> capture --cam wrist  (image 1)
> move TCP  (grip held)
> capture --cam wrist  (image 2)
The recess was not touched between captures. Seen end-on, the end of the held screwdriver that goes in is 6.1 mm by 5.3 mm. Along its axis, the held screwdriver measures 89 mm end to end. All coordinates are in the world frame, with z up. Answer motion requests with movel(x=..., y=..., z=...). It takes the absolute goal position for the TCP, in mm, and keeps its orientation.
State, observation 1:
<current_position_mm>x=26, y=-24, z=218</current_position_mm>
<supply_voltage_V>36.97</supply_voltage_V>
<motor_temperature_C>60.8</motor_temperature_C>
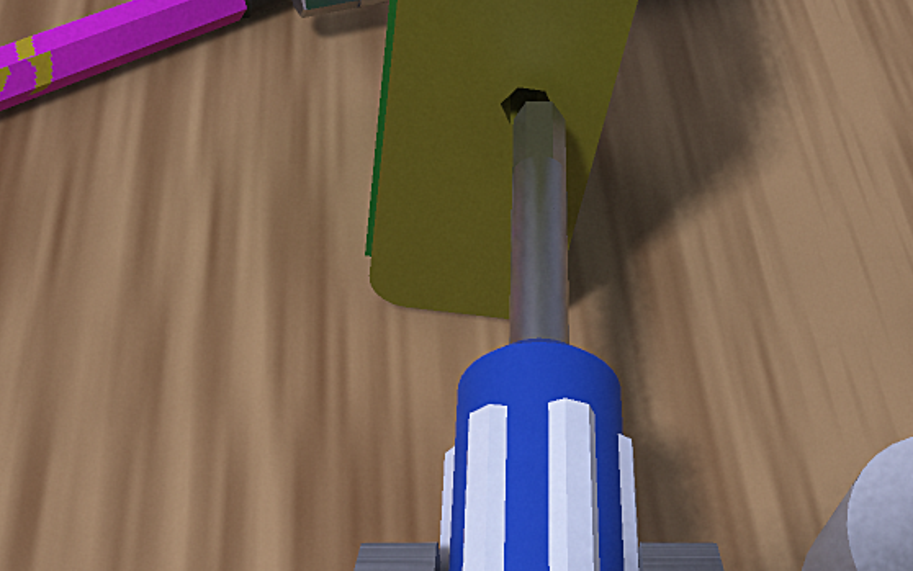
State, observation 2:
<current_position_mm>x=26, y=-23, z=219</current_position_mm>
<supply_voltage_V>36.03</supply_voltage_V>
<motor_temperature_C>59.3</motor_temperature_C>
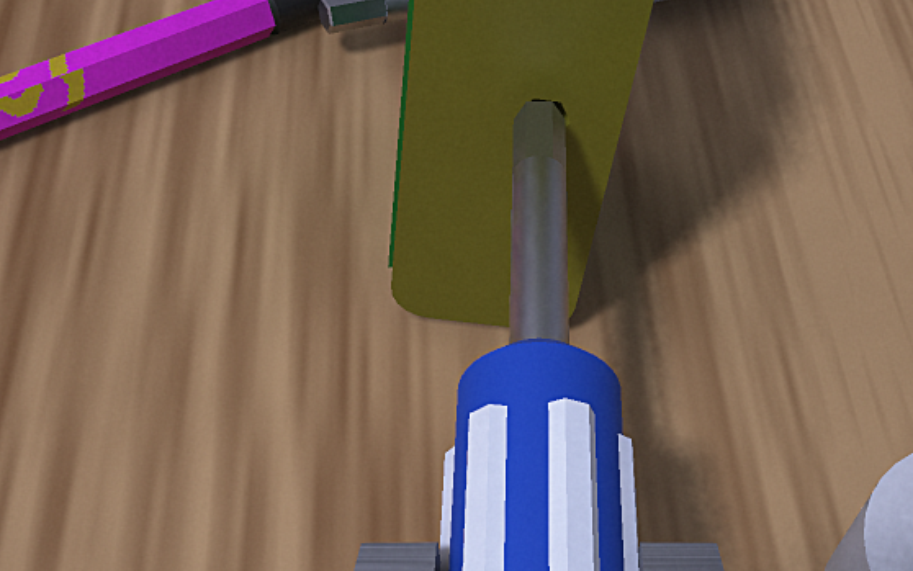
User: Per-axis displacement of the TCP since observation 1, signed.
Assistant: x=0, y=1, z=1
